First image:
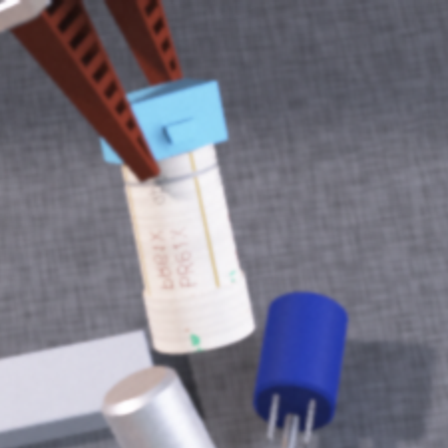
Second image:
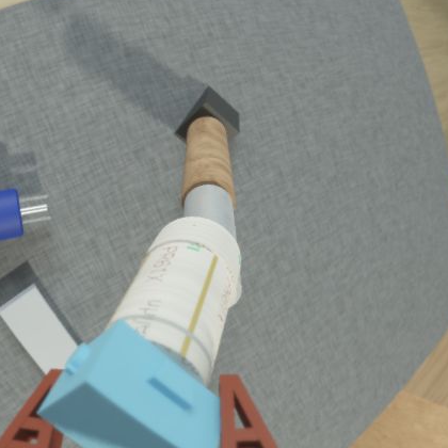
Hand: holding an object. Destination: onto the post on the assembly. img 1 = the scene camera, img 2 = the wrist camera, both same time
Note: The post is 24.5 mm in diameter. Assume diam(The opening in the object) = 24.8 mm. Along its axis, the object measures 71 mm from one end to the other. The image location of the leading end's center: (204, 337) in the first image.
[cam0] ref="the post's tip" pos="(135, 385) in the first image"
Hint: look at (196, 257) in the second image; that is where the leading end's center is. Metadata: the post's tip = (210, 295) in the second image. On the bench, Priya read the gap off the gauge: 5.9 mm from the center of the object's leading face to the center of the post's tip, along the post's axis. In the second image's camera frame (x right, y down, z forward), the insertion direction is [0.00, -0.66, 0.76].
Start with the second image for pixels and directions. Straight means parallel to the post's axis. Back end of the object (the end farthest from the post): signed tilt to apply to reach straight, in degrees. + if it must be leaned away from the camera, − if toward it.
12°
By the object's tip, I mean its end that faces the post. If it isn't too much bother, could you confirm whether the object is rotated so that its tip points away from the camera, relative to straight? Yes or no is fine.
Yes
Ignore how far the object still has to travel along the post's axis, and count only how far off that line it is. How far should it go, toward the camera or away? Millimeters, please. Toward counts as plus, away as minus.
-24.8 mm
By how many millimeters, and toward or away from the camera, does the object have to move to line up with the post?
24.8 mm away from the camera.
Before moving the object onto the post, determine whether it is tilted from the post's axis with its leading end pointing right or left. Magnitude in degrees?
11° right
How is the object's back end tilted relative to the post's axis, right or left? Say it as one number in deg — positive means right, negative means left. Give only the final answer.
-11
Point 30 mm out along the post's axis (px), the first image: (89, 298)
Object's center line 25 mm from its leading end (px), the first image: (187, 253)
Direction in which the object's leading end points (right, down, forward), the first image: [0.20, 0.93, 0.32]
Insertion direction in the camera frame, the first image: [0.43, 0.81, 0.40]
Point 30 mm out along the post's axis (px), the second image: (211, 361)
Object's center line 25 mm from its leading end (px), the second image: (178, 301)
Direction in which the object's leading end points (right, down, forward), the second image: [0.19, -0.48, 0.86]
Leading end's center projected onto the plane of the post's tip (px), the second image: (197, 245)
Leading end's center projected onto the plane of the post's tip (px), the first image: (213, 354)
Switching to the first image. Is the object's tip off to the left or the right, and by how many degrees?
The left, 15°
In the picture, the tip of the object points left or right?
left
